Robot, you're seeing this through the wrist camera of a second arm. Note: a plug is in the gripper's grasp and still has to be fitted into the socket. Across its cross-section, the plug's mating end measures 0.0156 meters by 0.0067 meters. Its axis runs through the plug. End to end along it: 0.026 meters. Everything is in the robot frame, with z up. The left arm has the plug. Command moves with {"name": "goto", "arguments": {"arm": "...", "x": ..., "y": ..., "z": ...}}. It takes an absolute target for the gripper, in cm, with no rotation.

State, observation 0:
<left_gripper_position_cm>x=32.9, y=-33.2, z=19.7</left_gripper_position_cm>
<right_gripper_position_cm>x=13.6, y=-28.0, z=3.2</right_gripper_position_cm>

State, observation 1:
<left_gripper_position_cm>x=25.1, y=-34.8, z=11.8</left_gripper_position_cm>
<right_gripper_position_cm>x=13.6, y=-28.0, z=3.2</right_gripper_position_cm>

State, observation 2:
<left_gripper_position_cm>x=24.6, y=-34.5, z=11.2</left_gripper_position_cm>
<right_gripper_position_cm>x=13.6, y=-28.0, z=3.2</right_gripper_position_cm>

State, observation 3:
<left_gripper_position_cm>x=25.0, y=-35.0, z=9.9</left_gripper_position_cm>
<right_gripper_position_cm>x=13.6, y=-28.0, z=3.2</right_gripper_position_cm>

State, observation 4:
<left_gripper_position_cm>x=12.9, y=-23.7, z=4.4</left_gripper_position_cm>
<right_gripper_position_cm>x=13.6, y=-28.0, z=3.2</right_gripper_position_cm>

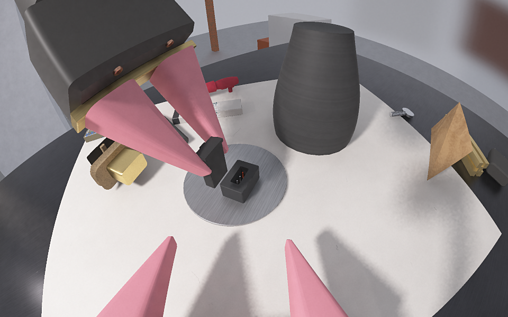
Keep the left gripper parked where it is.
{"name": "goto", "arguments": {"arm": "left", "x": 12.9, "y": -23.7, "z": 4.4}}
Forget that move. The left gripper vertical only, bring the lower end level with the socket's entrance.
{"name": "goto", "arguments": {"arm": "left", "x": 12.9, "y": -23.7, "z": 2.9}}
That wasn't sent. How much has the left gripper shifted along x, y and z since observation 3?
x=-12.1, y=11.3, z=-5.5
